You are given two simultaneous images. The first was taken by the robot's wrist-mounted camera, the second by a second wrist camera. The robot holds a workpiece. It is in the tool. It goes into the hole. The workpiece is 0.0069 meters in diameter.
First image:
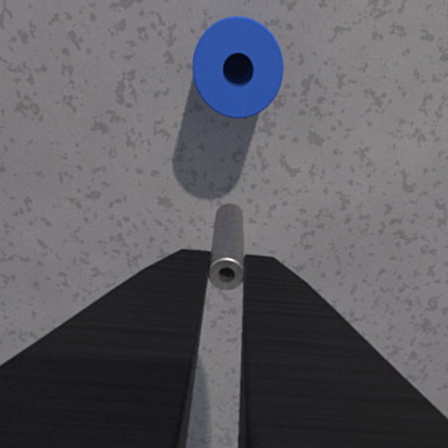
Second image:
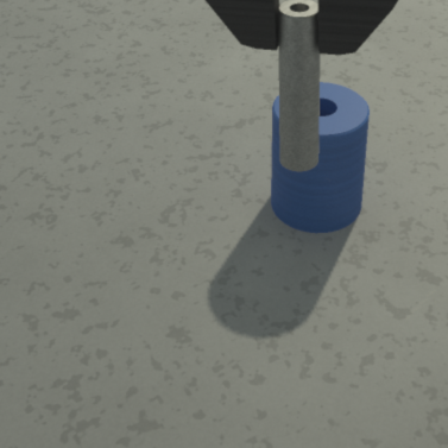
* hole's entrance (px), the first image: (238,70)
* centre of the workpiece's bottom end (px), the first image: (229,216)
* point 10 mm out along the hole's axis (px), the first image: (239,74)
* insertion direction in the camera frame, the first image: [-0.05, -0.52, 0.85]
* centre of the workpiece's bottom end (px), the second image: (299,159)
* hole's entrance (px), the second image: (320,107)
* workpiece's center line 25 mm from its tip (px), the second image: (299,35)
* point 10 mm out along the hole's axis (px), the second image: (322,67)
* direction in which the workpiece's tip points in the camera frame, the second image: [0.00, 0.89, 0.46]
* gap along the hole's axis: 9.9 mm
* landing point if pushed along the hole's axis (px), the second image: (297,203)
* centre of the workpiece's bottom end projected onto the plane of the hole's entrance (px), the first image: (229,202)

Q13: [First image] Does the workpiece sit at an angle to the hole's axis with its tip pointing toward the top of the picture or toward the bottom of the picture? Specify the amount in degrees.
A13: 0°

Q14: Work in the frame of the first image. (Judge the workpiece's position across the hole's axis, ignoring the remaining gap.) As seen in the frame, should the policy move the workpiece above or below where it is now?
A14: Above

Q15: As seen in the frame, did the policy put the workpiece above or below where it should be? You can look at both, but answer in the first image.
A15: Below

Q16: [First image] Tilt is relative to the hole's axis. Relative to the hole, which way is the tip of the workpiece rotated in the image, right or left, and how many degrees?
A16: Right, 2 degrees

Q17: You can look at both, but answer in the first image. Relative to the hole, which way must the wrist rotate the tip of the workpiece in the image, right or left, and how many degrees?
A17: Left, 2 degrees

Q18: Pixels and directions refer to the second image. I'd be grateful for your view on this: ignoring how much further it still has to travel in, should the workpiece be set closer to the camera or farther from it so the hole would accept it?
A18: farther

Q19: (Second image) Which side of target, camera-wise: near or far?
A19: Near.
